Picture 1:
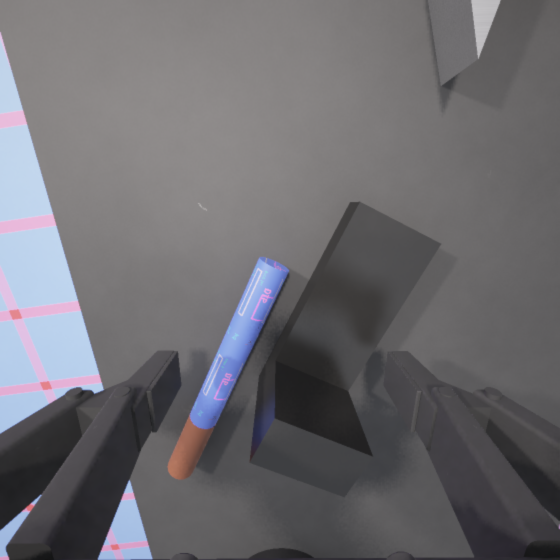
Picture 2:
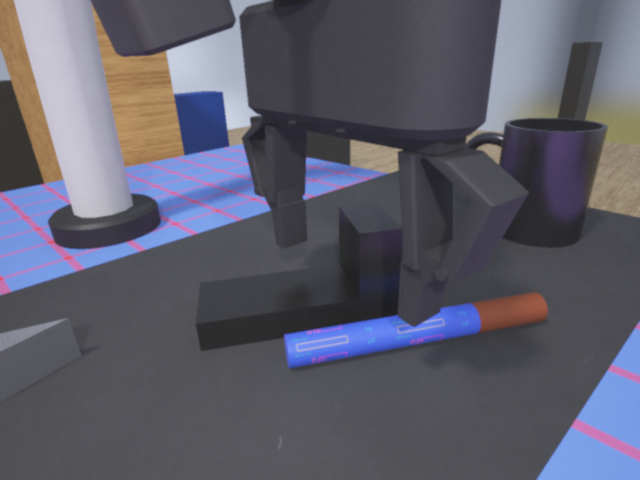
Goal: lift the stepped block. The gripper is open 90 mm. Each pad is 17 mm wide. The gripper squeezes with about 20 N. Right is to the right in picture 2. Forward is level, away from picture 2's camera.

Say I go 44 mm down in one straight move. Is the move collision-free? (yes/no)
no
